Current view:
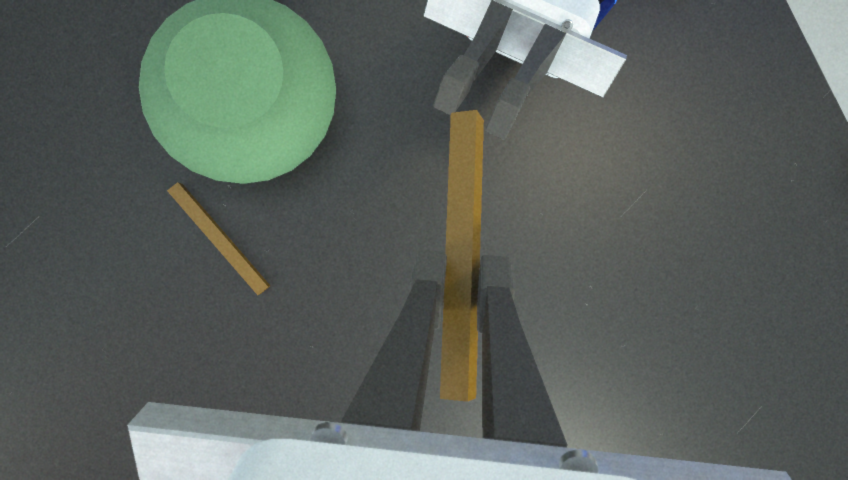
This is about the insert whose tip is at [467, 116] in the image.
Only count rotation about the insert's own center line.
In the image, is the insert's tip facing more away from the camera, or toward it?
away
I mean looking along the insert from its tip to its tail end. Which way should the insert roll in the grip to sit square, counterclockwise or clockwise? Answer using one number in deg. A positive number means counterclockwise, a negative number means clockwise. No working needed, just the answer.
18
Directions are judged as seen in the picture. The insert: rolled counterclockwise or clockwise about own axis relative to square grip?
counterclockwise
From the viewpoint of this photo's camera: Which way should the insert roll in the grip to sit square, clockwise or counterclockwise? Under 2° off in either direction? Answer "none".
clockwise
